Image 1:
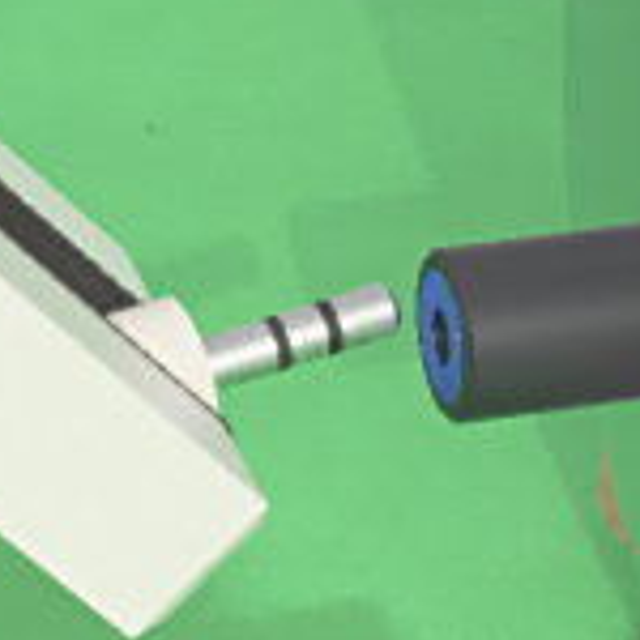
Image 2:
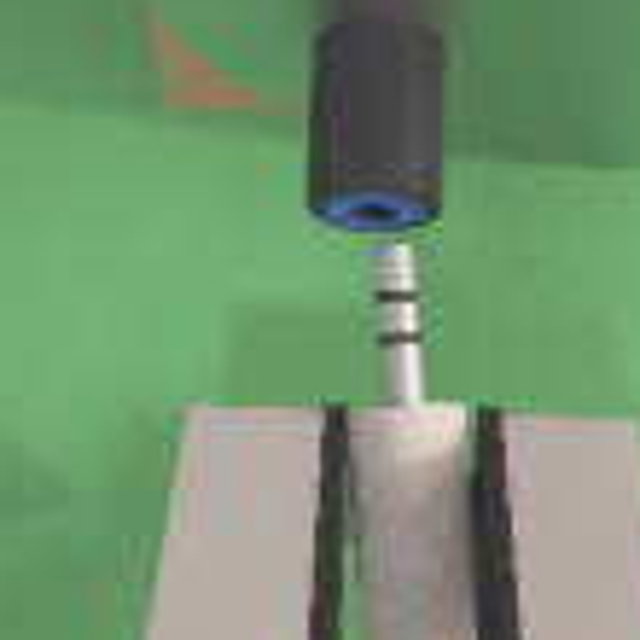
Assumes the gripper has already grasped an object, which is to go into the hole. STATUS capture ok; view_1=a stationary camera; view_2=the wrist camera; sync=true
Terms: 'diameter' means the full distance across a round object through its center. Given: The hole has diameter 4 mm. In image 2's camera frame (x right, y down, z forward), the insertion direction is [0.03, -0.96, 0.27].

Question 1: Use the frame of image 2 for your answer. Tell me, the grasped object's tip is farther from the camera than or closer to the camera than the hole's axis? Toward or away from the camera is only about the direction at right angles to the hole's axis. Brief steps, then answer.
Image 2: tip at (391, 242), hole at (374, 212)
Image 1: tip at (392, 306), hole at (441, 337)
Let g be the gap along the axis, d the offset away from image 2's camera, and s the offset to the right in image 2
s ≈ 1.5 mm
In image 2 it looks 2.5 mm out along the axis: 0.94 g + 0.33 d = 2.5
In image 1 it looks -2.3 mm across the axis (down is positive): 0.89 d + 0.46 s = -2.3
Solving: g = 3.8 mm, d = -3.4 mm
So: Closer
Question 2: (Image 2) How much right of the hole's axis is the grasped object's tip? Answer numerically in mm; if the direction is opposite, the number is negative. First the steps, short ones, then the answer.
Tip at (391, 242), hole at (374, 212)
Gap along the axis ≈ 3.8 mm
Pushed straight in, it lands at (392, 198)
Its miss has a component of 18.3 px right
Scale that way ≈ 12.01 px/mm
Offset = 18.3 / 12.01 = 1.5 mm
So: 1.5
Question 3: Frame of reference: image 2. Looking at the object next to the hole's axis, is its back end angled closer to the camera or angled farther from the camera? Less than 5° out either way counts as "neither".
Farther
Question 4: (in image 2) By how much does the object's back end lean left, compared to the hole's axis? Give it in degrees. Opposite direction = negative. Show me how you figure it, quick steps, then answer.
Tip at (391, 242)
30 mm back along its center line: (419, 610)
If it were straight, that would be at (380, 606)
The difference has a component of 39.8 px right
At about 12.62 px/mm, that's 39.8 / 12.62 = 3.2 mm
Its back end leans asin(3.2 / 30) = 6° that way, so its tip points left
So: -6
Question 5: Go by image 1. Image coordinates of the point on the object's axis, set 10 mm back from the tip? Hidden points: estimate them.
(249, 352)
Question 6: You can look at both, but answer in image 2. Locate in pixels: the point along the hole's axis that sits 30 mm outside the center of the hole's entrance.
(362, 565)
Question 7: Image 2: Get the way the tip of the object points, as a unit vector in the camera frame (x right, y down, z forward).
[-0.07, -0.99, 0.13]
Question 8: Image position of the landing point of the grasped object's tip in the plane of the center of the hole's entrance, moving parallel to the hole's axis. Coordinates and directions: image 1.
(449, 299)
